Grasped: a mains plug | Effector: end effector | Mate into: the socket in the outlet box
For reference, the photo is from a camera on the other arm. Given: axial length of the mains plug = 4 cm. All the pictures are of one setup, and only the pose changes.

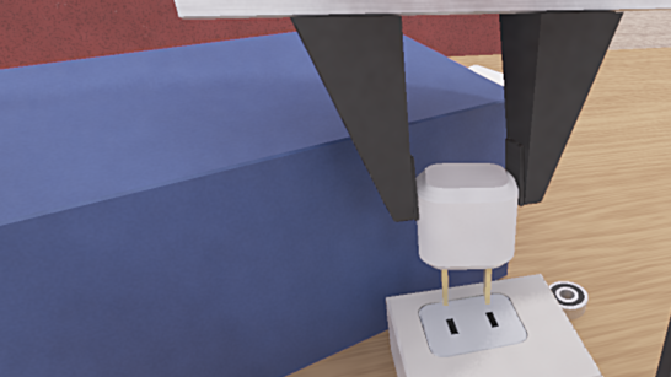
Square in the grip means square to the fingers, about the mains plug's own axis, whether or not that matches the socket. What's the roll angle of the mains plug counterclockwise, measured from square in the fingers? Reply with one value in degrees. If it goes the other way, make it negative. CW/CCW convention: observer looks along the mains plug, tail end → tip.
-13

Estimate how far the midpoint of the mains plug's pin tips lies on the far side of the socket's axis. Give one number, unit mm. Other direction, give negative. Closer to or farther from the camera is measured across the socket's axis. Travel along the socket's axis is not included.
+6

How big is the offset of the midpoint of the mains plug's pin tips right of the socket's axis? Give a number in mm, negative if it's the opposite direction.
-2

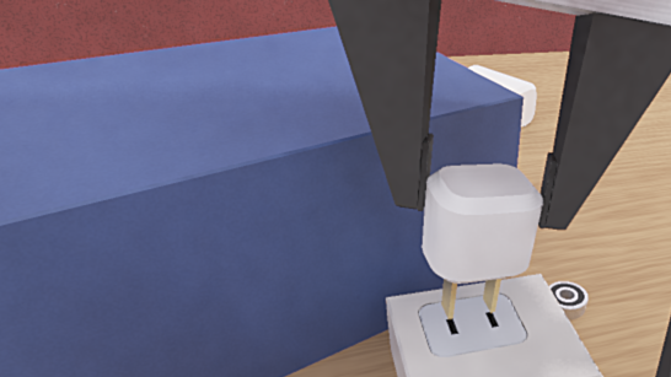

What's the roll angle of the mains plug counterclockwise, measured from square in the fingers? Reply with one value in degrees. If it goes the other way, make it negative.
+24

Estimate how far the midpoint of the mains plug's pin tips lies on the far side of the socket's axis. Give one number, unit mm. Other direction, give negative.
-5

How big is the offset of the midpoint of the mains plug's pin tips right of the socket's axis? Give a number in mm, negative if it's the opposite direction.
-1

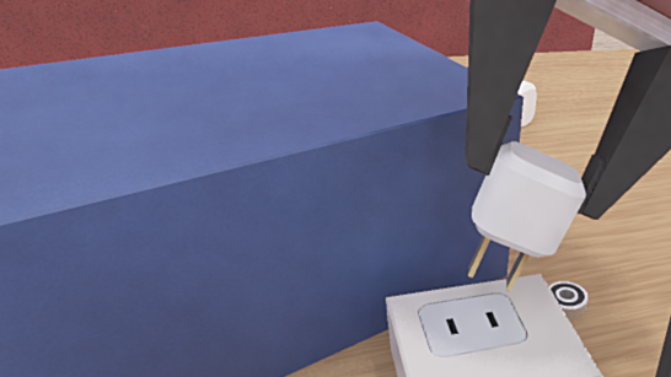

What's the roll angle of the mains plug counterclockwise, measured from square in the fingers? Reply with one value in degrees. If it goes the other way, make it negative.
-1

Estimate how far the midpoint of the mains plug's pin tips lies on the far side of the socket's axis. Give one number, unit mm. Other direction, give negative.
+12

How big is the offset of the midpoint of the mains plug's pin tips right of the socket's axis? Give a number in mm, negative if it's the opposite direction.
+5

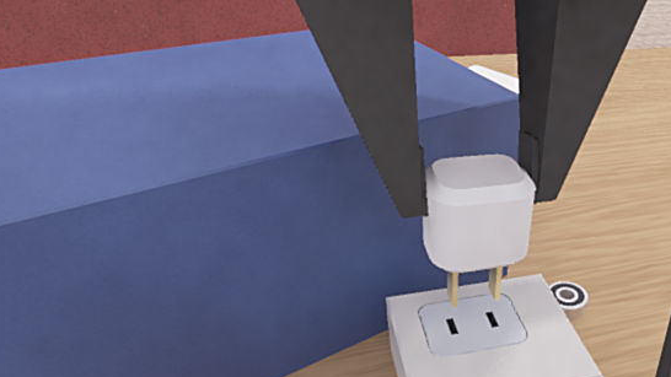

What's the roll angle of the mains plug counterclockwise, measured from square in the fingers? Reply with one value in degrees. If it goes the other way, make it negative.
0

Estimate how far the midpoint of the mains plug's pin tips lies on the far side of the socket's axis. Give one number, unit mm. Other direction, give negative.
0

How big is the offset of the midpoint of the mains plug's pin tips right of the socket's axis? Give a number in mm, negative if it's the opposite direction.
0

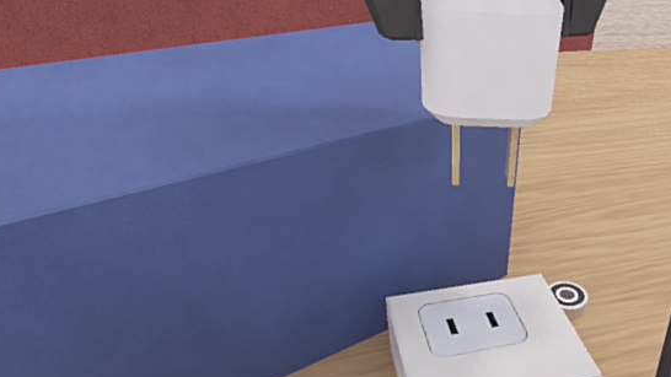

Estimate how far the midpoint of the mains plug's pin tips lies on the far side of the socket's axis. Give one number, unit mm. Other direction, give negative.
-5

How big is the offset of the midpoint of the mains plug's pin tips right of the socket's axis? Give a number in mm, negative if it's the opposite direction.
+1

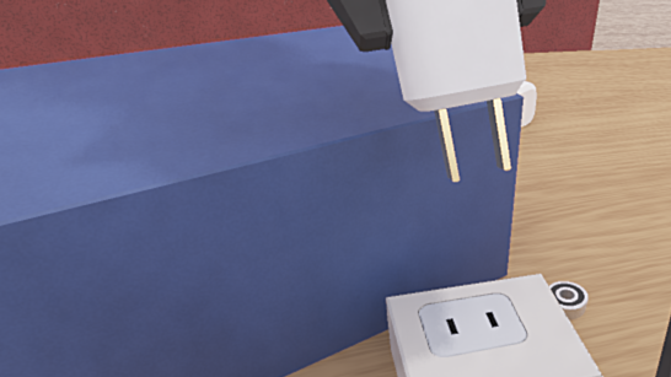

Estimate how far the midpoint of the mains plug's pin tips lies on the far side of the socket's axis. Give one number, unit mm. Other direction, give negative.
-2

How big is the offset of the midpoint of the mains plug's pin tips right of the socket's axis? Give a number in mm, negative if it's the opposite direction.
0

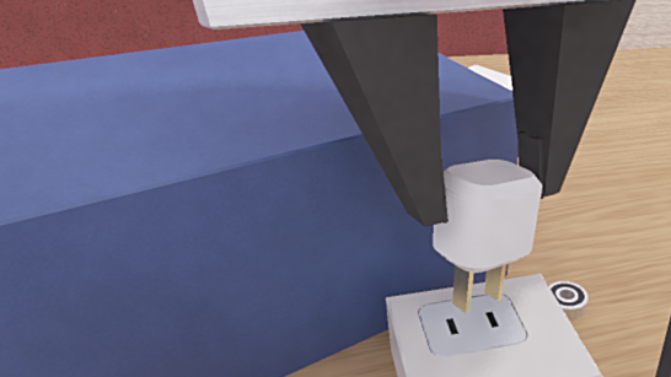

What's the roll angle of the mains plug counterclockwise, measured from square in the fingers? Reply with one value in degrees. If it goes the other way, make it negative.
+12

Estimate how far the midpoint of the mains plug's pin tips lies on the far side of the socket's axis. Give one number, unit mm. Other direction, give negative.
+2

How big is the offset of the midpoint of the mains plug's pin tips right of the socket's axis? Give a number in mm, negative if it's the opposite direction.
+1
